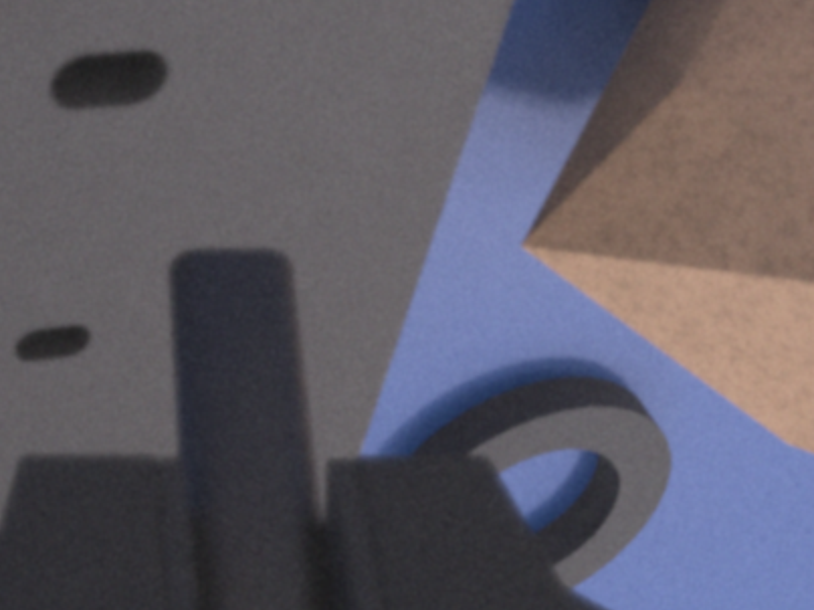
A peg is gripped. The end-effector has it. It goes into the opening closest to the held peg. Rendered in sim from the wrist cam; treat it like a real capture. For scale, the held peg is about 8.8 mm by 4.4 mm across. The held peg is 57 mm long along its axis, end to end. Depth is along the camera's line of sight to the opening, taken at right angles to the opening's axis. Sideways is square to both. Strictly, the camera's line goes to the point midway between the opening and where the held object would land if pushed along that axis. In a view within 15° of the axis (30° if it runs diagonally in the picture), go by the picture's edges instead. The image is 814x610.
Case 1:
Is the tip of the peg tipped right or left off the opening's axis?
Right
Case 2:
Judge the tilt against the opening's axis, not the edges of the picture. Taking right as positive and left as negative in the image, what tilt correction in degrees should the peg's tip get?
-17°
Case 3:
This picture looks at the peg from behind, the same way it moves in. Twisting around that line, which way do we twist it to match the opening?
Clockwise.
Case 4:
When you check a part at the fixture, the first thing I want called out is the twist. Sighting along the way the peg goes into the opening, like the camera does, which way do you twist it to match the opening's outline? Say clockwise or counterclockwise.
clockwise
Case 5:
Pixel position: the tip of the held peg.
(230, 268)
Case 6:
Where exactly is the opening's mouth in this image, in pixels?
(109, 79)
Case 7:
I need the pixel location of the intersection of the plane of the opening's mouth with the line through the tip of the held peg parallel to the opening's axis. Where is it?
(123, 70)
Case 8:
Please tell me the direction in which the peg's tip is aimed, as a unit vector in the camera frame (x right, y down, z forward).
[0.00, -0.59, 0.80]
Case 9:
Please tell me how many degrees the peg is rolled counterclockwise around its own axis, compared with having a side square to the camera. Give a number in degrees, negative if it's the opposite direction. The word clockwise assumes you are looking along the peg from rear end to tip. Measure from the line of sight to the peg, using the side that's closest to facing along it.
-6
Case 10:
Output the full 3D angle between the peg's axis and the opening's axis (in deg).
18°
